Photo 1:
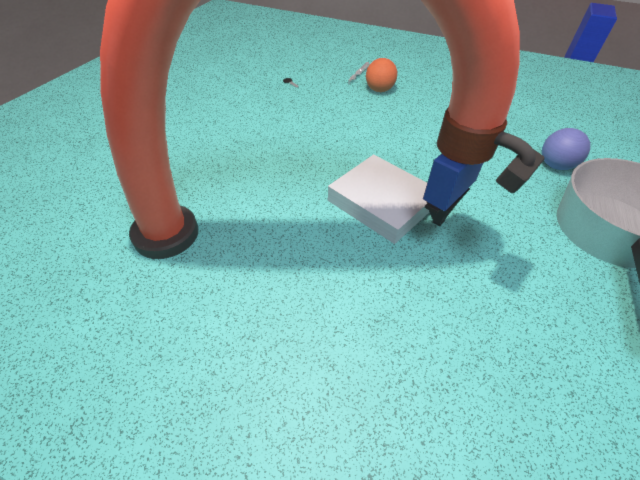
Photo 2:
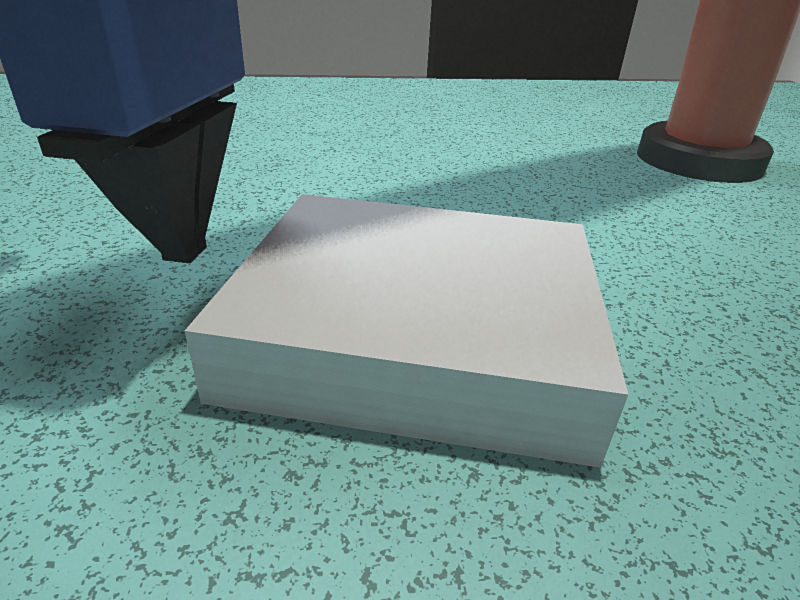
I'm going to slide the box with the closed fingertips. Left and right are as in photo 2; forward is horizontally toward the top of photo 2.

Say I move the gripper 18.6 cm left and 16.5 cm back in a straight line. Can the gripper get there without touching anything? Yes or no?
No
